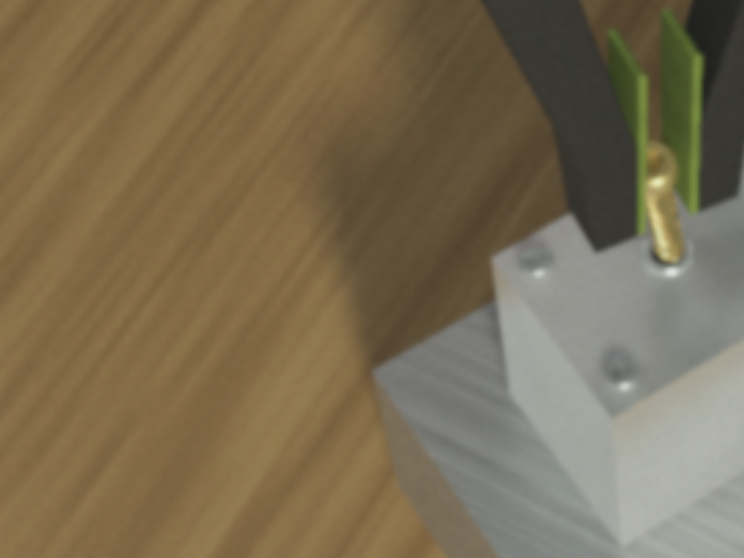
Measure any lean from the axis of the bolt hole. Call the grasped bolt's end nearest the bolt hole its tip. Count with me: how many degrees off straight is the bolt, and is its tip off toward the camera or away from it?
11 degrees, away from the camera.
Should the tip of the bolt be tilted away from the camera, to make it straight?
No
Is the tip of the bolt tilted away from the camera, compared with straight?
Yes
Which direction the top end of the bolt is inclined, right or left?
It is inclined to the left.
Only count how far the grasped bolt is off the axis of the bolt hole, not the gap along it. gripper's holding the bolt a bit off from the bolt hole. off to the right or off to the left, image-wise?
to the right
